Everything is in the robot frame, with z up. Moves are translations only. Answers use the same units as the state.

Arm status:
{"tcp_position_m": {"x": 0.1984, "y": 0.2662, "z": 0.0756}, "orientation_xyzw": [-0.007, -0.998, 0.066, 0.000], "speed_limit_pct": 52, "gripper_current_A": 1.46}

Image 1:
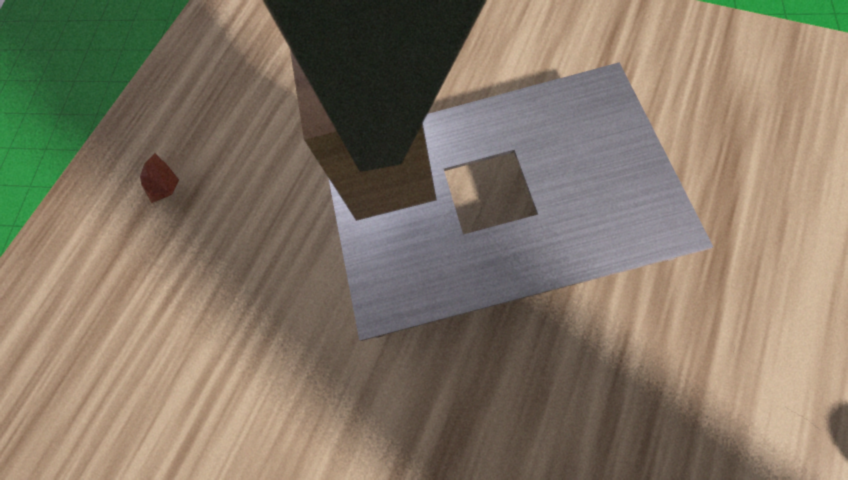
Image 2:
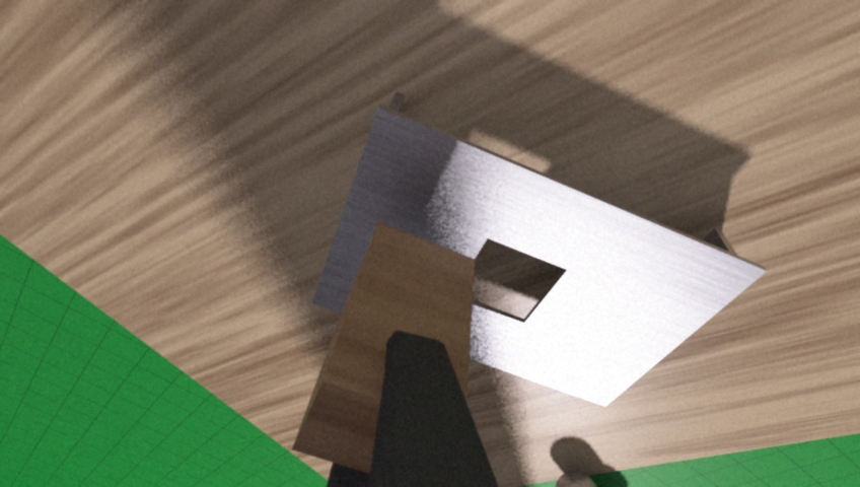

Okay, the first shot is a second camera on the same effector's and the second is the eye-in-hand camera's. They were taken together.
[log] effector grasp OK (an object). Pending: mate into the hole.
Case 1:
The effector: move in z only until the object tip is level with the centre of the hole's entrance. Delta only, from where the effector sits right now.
{"x": 0.0000, "y": 0.0000, "z": -0.0192}
